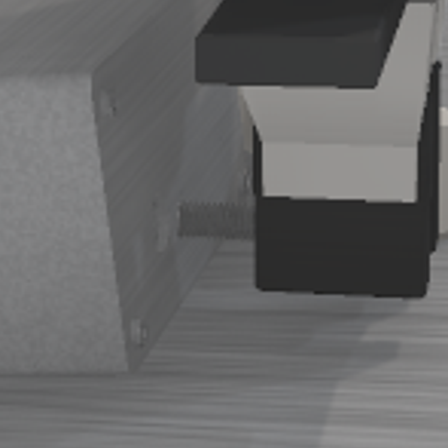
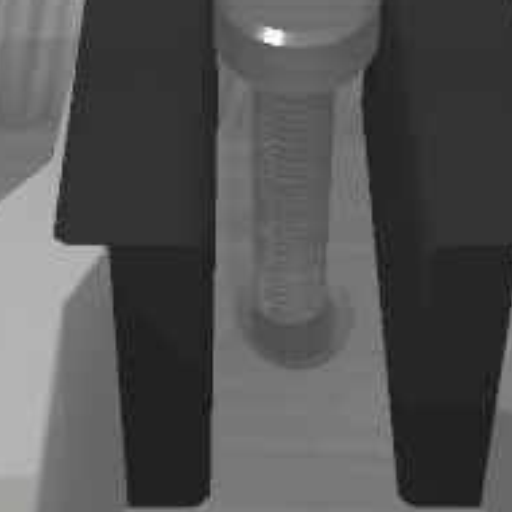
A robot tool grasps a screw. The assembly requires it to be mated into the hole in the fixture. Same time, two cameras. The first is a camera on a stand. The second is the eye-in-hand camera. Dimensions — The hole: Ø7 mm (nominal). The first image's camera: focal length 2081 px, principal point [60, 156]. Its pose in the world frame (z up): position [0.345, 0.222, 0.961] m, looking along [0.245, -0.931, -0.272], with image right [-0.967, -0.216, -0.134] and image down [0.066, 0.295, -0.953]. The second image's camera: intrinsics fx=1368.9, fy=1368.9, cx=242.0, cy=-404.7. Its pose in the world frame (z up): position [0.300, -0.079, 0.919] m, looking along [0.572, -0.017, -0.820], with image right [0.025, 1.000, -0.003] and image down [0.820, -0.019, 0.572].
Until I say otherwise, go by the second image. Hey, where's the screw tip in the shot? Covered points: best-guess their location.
[288, 290]
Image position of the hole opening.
[294, 309]
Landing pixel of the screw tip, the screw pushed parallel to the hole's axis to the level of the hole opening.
[285, 308]
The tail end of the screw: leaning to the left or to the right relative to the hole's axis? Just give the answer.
left
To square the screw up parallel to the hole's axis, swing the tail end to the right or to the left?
right
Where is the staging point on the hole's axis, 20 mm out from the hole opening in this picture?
[317, 163]
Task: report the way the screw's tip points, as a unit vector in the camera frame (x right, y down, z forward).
[0.00, 0.87, 0.49]
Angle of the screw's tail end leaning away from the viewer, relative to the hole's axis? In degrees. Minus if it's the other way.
5
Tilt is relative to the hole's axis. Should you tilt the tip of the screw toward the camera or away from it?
away
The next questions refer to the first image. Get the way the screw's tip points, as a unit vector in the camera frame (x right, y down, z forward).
[-0.97, -0.04, 0.24]
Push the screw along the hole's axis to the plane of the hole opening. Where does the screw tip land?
[161, 220]
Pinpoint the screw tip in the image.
[179, 219]
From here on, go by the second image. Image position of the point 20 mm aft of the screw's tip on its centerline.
[293, 115]
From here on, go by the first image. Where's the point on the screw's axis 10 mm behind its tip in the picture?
[243, 222]
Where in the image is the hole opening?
[160, 221]
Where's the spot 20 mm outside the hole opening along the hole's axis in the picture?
[287, 217]
